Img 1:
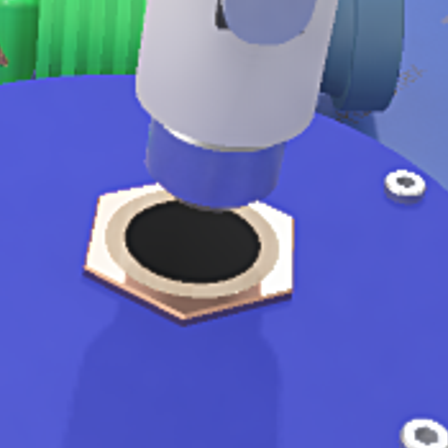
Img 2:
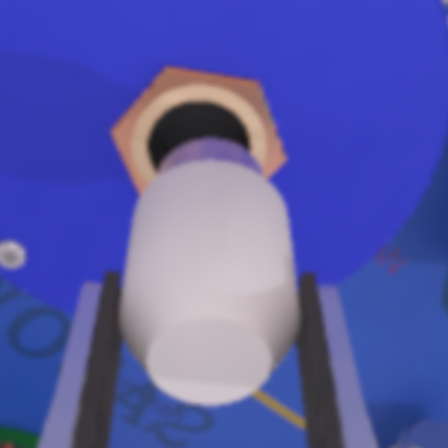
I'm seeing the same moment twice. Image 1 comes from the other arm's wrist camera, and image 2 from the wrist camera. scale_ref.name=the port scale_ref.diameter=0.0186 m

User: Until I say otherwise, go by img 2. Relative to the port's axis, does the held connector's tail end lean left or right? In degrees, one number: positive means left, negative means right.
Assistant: 1
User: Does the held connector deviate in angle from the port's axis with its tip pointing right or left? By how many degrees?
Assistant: 1° right
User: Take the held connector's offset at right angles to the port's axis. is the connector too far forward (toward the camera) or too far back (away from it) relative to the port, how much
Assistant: too far back, 1.7 mm
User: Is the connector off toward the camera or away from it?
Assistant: away
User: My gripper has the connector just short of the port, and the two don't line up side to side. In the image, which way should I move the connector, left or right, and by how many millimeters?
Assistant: Left, 2.1 mm
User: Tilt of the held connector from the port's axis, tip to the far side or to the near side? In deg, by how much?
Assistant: 3° to the near side
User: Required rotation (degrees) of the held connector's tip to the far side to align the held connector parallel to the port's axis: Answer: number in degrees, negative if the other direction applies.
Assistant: 3
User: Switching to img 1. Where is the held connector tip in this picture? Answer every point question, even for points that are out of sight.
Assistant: [209, 183]
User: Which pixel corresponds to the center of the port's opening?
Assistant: [192, 240]
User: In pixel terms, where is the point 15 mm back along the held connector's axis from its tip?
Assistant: [226, 88]
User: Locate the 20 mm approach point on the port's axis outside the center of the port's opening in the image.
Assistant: [207, 115]
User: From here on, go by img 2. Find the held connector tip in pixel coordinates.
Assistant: [211, 178]
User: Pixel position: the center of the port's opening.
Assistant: [199, 147]
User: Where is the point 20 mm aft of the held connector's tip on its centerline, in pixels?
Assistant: [210, 250]
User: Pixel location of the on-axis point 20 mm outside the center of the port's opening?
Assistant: [198, 206]
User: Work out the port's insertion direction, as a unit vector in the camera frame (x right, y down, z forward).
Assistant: [0.00, -0.46, 0.89]
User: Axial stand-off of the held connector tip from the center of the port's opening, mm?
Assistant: 8.0 mm
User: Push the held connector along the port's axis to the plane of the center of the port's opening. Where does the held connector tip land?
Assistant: [210, 156]
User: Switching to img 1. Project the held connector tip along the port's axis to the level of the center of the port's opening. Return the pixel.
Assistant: [203, 231]
